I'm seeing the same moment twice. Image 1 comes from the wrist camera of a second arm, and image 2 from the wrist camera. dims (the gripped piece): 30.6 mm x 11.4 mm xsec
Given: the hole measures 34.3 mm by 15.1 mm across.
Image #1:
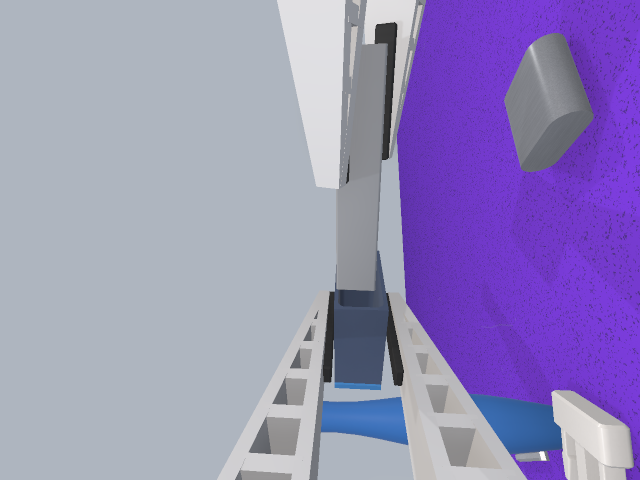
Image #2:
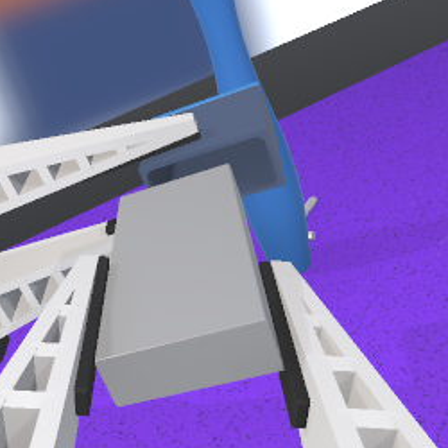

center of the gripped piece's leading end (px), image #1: (356, 265)
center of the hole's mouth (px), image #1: (359, 275)
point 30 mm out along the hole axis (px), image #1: (362, 201)
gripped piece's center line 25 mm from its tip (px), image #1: (358, 193)
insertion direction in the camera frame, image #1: [0.03, 0.87, 0.50]
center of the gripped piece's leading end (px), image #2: (180, 198)
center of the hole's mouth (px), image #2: (210, 177)
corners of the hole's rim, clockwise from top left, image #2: (144, 172), (262, 134), (279, 182), (163, 215)
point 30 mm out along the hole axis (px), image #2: (207, 236)
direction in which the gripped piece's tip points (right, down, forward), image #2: [0.09, -0.43, 0.90]
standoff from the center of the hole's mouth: 10 mm
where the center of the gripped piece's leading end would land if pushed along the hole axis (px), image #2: (182, 181)
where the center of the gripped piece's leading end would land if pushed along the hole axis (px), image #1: (355, 289)
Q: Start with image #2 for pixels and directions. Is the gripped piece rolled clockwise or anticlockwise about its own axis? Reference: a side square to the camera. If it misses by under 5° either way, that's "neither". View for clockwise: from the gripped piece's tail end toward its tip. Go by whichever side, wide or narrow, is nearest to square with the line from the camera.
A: anticlockwise
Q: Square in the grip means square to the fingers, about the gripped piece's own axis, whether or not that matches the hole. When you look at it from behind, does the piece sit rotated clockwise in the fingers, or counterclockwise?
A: counterclockwise
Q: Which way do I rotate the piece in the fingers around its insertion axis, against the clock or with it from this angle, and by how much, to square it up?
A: With the clock, 21°
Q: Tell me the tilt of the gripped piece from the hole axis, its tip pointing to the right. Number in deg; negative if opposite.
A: -5
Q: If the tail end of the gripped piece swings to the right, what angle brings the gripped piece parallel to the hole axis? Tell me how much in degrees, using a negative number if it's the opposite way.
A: -5
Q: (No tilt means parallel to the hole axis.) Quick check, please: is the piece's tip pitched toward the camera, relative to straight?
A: No
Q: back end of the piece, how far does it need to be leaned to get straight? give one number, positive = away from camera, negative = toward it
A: +3°
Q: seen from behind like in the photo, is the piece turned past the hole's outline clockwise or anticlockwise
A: clockwise
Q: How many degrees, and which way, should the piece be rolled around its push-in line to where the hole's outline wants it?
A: 2° counterclockwise.
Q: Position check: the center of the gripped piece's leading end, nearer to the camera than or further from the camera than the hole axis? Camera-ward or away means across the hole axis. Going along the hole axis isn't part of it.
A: further
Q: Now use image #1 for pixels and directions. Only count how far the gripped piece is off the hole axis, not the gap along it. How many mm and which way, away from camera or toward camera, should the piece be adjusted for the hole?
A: 8 mm away from the camera.
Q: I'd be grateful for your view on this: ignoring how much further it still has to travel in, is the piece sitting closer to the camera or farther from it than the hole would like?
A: closer
